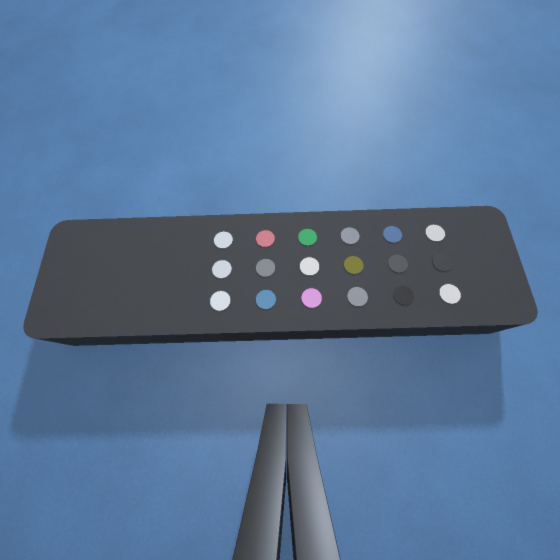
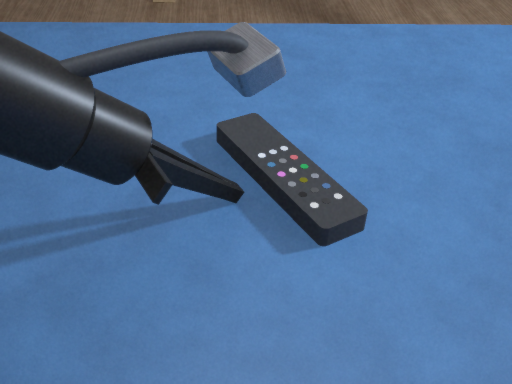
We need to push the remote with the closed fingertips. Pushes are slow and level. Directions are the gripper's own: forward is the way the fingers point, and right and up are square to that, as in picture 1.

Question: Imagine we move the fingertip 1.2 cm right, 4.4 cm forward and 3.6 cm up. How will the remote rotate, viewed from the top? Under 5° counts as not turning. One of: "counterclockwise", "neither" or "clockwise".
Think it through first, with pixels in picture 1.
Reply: The push goes from (286, 415) to (315, 264).
In picture 1, it goes mostly up.
The center of mass is at (277, 276).
The push's line passes right of the center of mass.
Pushing up, right of the center of mass, turns it counterclockwise.
Answer: counterclockwise
